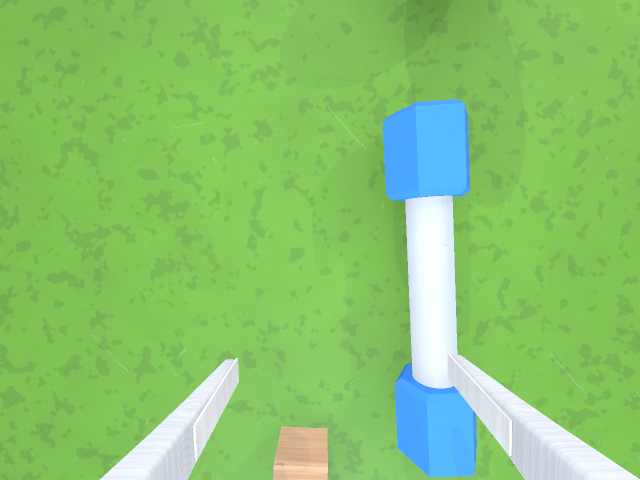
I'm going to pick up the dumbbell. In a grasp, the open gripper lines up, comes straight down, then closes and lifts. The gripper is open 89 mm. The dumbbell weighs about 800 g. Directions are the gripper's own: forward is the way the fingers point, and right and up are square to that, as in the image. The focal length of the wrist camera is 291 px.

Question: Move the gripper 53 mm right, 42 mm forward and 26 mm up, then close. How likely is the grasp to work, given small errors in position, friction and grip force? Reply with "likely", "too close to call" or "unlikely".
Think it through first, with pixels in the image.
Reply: Open fingertips: (350, 285) and (509, 281)
Their height above the table: 16 mm
Way in: clear.
The fingers overlap it by 15 mm from their tips.
Width at the pads: 23 mm
Once gripped, the pads press on it head-on.
Weight: about 800 g
Center of mass: (431, 288), 3 mm horizontally from the middle of where it's gripped
The pads can hold that.
Answer: likely

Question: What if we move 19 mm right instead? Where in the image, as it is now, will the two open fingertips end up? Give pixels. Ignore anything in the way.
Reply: (283, 368) and (493, 364)

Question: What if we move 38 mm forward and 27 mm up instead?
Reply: (256, 287) and (418, 283)
